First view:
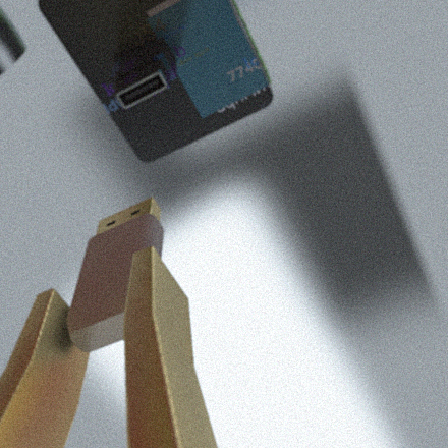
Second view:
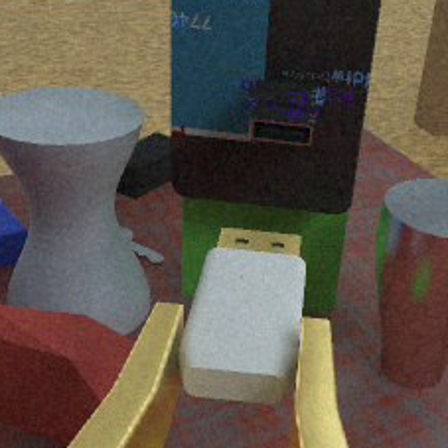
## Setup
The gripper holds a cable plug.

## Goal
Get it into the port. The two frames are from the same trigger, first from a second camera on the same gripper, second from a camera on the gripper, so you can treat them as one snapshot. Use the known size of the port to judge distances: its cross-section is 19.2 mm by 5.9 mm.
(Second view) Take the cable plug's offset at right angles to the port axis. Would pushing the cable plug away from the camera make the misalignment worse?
No

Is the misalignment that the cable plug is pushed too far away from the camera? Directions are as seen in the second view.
No

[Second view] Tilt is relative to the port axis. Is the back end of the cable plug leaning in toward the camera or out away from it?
away

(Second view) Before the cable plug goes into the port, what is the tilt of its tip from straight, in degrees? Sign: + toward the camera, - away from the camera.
+2°

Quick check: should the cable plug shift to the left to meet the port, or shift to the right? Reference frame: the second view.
It should shift to the left.

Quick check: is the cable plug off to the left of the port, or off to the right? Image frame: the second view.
It's off to the right.

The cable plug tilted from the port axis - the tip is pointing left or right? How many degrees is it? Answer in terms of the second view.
Left, 1°

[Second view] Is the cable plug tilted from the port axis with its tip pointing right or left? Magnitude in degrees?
Left, 1°

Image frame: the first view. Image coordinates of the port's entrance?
(141, 90)

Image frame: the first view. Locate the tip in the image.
(129, 215)

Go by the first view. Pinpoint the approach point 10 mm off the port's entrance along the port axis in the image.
(140, 100)

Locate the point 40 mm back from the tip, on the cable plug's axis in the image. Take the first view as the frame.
(113, 305)

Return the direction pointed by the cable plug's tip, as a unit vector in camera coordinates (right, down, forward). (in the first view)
[0.04, -0.56, 0.83]

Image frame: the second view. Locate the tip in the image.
(261, 240)

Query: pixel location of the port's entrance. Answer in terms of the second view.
(281, 132)

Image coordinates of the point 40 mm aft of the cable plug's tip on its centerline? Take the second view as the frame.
(239, 352)

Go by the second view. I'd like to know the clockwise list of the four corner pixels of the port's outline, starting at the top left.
(253, 120), (310, 127), (308, 143), (252, 137)

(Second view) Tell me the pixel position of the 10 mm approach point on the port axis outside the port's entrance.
(278, 143)

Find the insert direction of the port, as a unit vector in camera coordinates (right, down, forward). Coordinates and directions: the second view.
[0.05, -0.52, 0.85]

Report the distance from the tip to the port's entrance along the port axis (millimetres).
80.7 mm

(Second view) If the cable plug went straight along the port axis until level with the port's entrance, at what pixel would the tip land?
(289, 119)

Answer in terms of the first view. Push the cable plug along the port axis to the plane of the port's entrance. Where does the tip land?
(142, 103)
